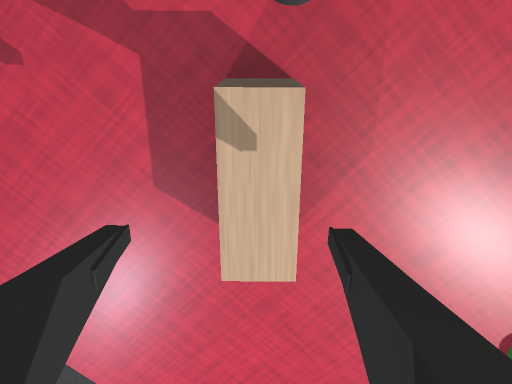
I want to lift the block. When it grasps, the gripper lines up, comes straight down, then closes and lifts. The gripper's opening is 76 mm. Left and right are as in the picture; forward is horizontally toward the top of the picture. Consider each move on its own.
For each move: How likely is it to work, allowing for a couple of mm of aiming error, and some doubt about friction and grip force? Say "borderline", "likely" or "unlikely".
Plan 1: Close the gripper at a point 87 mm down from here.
likely
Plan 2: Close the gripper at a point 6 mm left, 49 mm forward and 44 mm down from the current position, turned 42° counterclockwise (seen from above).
unlikely
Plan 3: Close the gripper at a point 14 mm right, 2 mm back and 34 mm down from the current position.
unlikely
